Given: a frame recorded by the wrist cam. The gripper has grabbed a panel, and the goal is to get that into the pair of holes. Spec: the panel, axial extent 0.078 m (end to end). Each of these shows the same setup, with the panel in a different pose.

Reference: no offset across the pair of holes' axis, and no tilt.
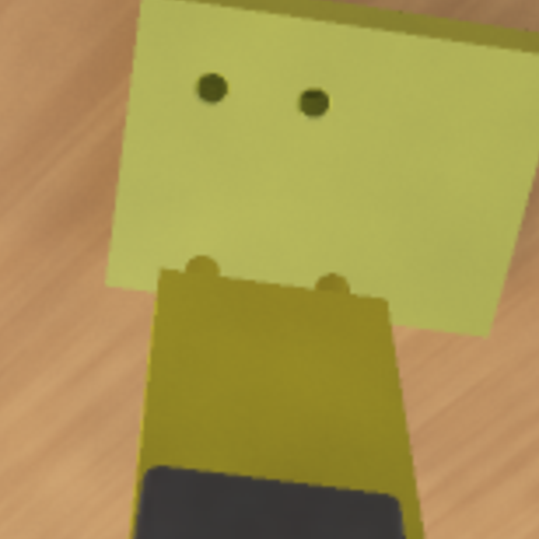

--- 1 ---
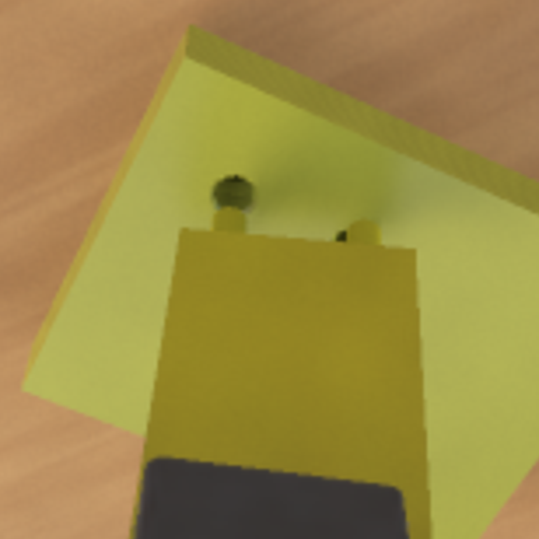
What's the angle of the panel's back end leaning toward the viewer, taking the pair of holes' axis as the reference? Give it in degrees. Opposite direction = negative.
-5

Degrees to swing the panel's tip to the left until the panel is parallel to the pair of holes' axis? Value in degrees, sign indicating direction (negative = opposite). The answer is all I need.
+3

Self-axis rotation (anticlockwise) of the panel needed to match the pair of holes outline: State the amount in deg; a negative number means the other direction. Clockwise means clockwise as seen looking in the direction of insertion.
-22
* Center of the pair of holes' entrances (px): [294, 221]
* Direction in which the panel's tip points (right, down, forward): [0.06, -0.60, 0.80]

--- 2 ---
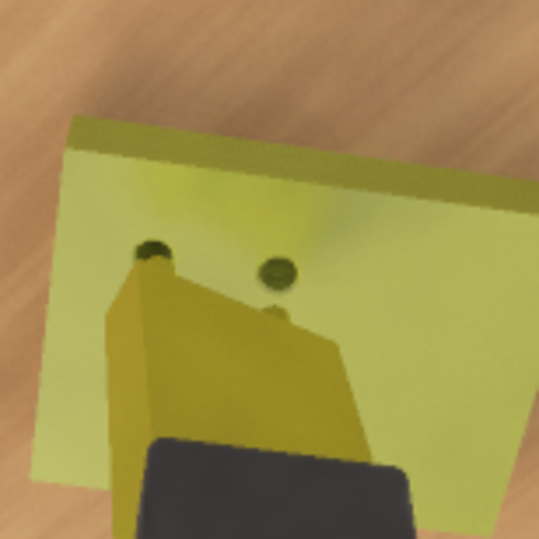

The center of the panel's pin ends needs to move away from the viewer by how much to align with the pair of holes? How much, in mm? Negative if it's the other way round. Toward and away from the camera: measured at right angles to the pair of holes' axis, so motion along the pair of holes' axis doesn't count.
0.0

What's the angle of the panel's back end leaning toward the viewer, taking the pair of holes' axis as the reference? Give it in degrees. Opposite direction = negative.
+2

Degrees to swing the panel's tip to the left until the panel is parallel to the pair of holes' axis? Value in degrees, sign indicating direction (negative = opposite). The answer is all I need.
-6

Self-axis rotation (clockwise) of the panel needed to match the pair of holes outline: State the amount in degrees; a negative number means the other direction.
-20
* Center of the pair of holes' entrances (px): [216, 267]
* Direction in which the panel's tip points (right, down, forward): [-0.11, -0.48, 0.87]

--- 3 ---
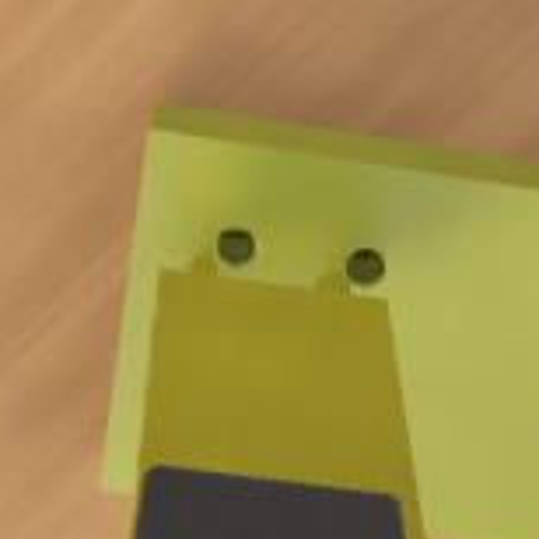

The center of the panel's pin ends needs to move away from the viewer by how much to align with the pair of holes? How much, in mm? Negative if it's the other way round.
-2.2

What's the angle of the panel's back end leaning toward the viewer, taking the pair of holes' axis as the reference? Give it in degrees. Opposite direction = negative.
-5

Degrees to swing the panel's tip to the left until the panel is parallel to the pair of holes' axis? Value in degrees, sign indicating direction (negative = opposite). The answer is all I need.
-1

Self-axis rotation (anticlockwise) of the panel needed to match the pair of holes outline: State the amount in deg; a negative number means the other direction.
0
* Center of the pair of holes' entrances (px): [301, 258]
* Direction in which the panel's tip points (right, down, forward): [0.00, -0.50, 0.87]

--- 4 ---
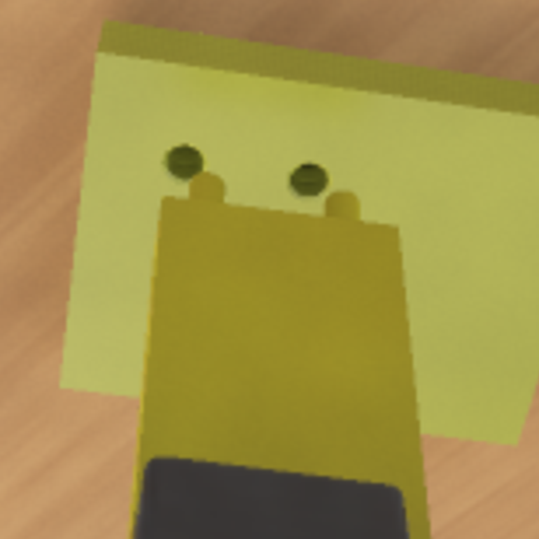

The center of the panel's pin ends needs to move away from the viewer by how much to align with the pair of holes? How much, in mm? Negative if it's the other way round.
+5.3

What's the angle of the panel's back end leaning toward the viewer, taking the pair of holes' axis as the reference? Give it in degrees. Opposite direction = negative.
-9

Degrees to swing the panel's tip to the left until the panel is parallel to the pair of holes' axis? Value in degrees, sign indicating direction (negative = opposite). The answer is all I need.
+1

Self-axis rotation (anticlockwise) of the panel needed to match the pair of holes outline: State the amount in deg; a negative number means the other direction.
0
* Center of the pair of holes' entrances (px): [247, 173]
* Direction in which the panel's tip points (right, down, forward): [0.01, -0.66, 0.75]

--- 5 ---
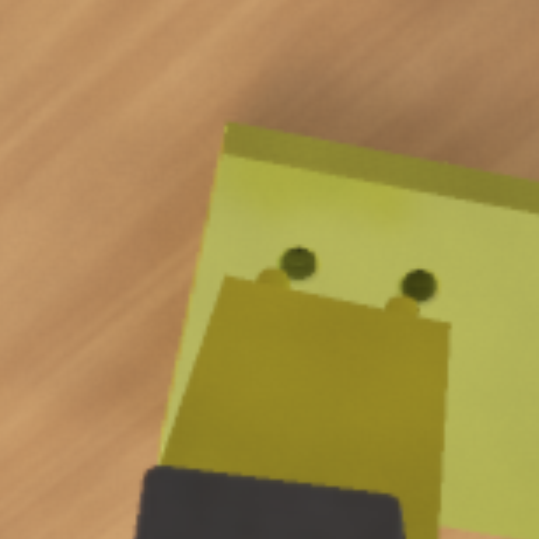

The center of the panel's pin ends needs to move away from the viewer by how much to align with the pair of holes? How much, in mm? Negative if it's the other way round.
+4.2

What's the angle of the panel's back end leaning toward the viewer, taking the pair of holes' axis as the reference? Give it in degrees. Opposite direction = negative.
+2

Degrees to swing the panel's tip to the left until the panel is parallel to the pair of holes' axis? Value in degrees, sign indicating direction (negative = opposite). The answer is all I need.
+7

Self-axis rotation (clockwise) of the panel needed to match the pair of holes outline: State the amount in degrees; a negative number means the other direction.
+2
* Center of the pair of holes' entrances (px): [359, 276]
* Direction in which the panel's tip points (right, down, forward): [0.15, -0.47, 0.87]

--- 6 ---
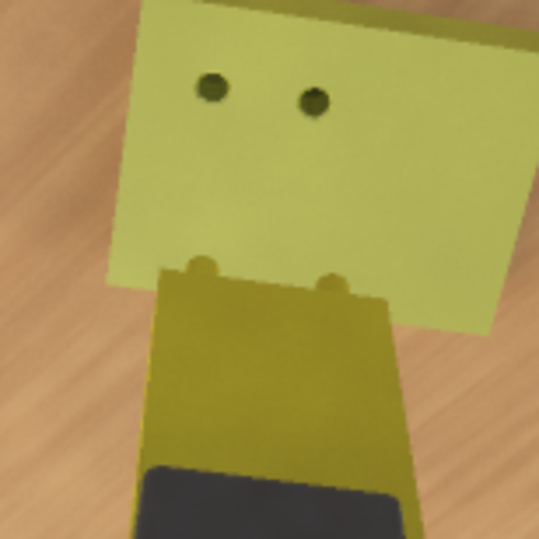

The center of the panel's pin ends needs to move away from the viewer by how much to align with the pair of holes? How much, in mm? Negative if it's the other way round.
+0.1

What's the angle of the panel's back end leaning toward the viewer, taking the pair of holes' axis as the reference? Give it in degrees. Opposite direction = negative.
0

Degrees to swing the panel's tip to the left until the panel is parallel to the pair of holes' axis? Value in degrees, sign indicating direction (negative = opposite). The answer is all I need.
0

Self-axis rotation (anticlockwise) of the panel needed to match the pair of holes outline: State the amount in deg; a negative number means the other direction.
0
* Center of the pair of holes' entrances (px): [264, 96]
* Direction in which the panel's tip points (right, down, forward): [0.00, -0.50, 0.87]

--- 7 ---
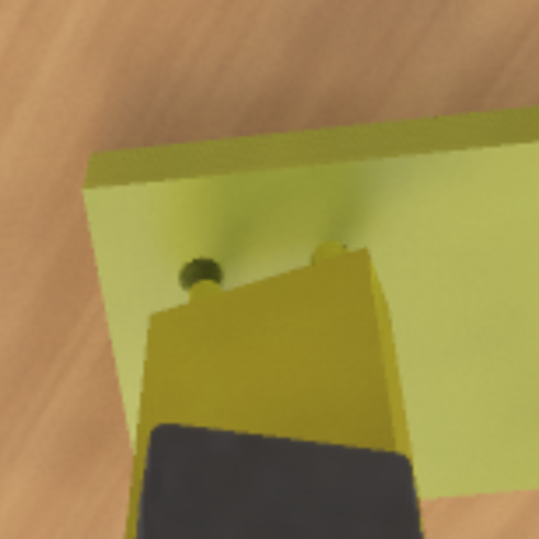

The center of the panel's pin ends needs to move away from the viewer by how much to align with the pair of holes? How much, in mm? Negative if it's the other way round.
-0.1

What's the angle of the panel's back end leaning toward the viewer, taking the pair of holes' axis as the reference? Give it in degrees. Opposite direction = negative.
0

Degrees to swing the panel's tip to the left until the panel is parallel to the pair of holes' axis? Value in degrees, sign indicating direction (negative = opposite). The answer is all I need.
0

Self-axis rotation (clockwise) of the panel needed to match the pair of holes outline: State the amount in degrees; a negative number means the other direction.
+13
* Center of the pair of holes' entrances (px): [267, 270]
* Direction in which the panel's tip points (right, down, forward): [0.00, -0.50, 0.87]
